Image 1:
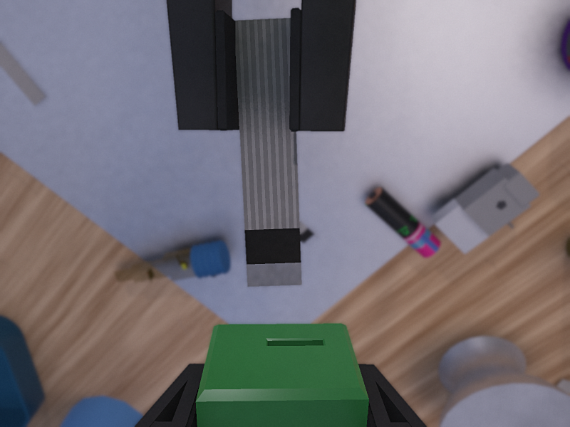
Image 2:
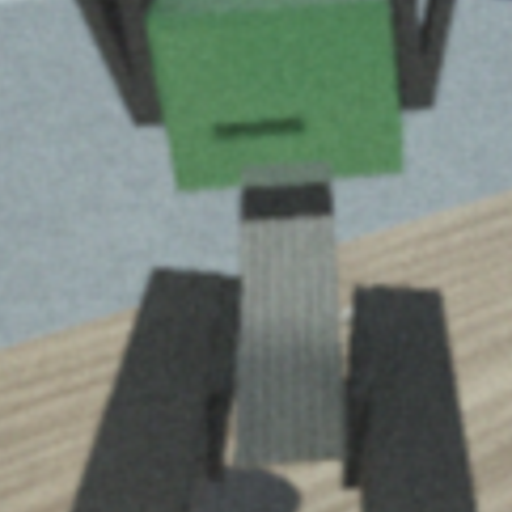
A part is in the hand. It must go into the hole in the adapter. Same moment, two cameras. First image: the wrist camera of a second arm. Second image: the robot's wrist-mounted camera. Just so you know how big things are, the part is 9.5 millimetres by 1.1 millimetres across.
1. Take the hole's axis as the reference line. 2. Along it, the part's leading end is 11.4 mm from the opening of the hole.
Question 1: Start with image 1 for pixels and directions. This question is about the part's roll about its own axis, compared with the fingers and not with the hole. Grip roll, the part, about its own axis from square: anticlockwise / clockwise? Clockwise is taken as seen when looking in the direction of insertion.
Anticlockwise
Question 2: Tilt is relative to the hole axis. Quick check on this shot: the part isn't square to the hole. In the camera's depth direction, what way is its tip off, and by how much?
Toward the camera, 11°
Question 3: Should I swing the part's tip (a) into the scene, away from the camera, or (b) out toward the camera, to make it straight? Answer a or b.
a
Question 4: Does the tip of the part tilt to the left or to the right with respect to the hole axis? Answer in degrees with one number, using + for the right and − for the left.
3
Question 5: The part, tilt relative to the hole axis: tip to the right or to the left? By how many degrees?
Right, 3°
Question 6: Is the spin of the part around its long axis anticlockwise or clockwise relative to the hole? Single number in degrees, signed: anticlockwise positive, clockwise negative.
-2
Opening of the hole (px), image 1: x=295, y=341
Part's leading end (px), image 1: x=274, y=285
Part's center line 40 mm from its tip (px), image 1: x=264, y=48
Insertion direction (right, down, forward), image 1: [-0.01, 0.95, 0.30]
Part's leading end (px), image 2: x=286, y=167
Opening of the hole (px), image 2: x=258, y=130
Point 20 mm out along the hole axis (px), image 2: x=243, y=202
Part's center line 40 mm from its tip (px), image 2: x=290, y=424
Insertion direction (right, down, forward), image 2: [-0.05, -0.47, 0.88]
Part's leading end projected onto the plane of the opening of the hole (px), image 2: x=292, y=128
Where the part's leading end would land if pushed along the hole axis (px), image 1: x=274, y=341
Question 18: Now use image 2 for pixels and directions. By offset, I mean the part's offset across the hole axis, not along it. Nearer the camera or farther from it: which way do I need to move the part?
Farther from it.
